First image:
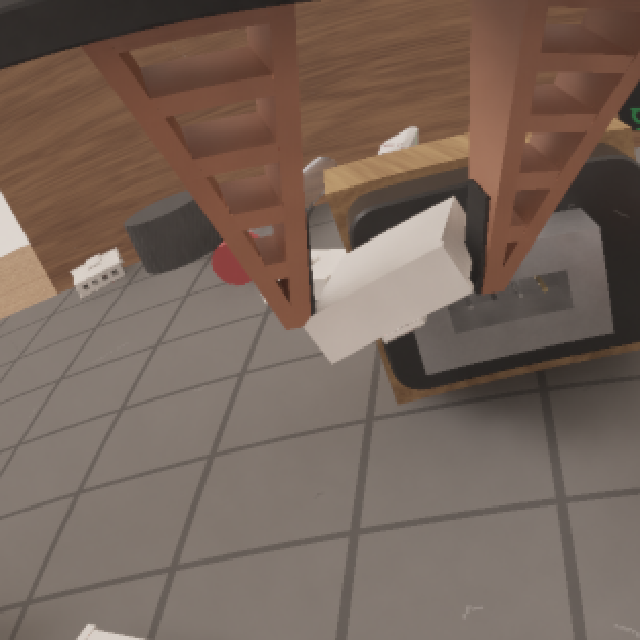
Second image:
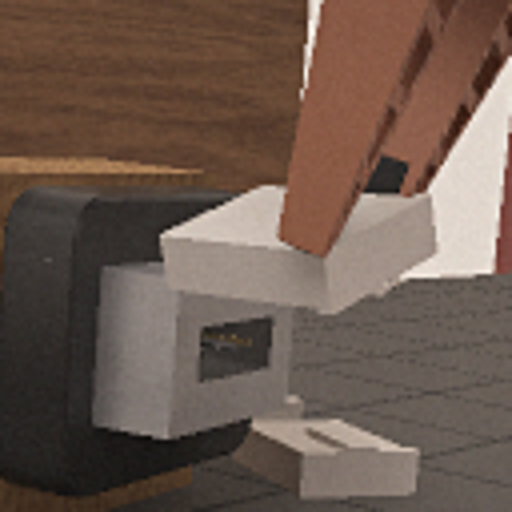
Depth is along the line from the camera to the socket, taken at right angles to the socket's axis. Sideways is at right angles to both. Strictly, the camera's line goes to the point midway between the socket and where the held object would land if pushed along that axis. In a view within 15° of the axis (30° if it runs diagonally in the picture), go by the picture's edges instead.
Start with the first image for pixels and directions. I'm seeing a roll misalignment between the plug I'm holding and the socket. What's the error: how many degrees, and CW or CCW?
18.0° CCW
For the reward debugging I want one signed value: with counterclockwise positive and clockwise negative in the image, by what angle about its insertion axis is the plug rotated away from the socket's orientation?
18.0°
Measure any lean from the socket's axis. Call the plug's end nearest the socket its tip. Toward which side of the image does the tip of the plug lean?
Right
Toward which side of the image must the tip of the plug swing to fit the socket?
Left
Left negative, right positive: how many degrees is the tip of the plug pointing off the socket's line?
12.0°
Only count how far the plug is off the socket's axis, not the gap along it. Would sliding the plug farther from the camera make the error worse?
No
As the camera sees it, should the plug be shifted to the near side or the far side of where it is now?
the far side
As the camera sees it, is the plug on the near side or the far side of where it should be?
the near side
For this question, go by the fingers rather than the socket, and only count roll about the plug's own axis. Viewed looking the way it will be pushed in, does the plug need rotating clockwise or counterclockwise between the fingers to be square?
clockwise
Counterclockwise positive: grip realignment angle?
-29.3°
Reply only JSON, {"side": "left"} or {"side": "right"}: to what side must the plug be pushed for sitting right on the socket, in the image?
{"side": "right"}
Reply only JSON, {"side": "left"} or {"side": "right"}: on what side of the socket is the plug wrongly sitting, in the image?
{"side": "left"}
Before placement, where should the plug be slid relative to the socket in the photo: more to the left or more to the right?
It should be slid more to the right.
